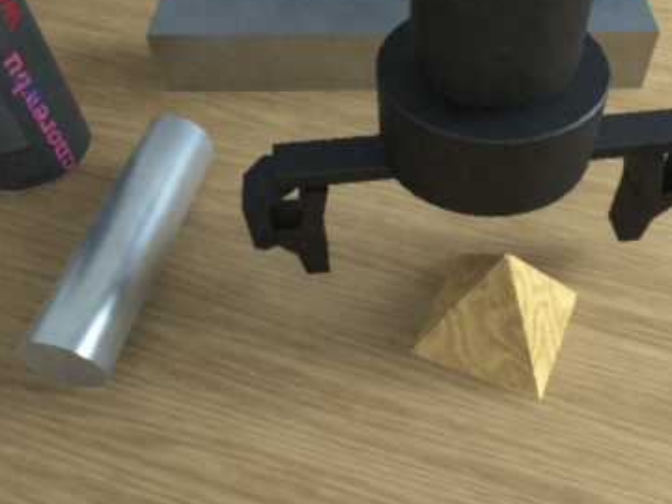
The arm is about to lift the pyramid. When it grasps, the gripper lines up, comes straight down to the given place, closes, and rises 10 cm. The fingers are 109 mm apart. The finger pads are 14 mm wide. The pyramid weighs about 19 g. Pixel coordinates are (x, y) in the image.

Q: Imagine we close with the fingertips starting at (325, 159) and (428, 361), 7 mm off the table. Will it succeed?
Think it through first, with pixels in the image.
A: Way in: clear.
The fingers overlap it by 5 mm from their tips.
They only catch its edge, so the first finger pushes it aside.
Answer: No.
